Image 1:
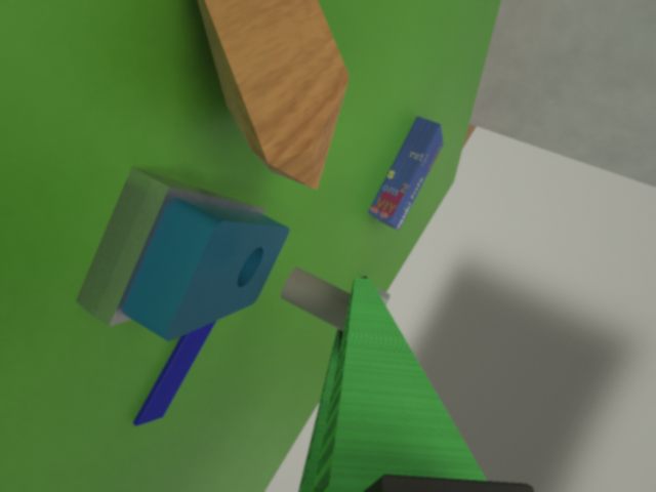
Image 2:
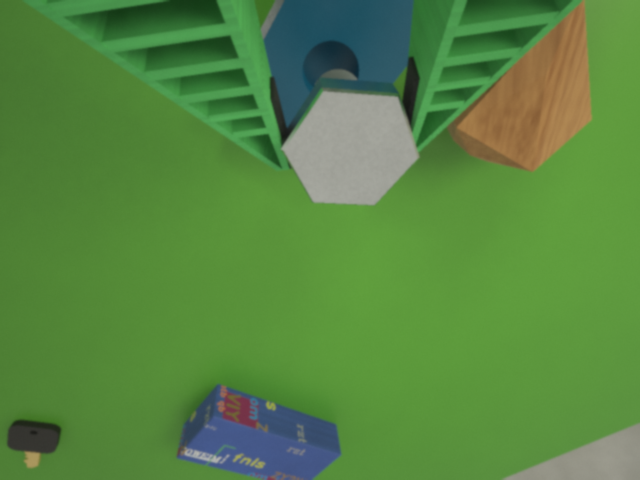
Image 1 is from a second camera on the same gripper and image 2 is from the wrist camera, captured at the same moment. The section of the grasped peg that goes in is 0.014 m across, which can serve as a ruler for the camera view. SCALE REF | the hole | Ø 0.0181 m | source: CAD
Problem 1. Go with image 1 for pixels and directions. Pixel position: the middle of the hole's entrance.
(250, 267)
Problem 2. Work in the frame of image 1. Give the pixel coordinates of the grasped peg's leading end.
(290, 282)
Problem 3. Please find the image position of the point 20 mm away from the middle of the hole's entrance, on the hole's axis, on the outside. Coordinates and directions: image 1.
(294, 290)
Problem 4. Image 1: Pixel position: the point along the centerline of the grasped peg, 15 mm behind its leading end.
(323, 300)
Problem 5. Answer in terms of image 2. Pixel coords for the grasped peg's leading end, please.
(336, 95)
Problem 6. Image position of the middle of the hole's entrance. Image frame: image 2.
(330, 72)
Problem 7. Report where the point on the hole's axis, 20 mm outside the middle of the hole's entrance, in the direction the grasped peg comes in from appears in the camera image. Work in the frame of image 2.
(332, 93)
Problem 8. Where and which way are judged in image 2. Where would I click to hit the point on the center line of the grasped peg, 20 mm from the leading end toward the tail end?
(343, 122)
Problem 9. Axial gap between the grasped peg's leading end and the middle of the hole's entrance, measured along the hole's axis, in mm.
17 mm
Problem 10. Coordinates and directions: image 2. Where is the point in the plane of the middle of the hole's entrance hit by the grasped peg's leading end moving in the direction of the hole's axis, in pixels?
(334, 77)
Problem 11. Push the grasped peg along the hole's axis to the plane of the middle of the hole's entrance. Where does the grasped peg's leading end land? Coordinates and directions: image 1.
(253, 262)
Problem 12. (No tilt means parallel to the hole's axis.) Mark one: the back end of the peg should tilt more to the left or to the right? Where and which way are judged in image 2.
left
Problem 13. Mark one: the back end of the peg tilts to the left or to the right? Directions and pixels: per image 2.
right
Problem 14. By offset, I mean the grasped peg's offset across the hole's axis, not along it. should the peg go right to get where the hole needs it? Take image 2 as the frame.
no
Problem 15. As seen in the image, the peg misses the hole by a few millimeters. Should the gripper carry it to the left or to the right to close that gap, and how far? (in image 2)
To the left, 1 mm
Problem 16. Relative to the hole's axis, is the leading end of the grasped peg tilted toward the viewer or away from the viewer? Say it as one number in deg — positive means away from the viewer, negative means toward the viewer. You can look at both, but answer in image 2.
0
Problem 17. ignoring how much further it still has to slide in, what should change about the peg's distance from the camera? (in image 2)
make it closer
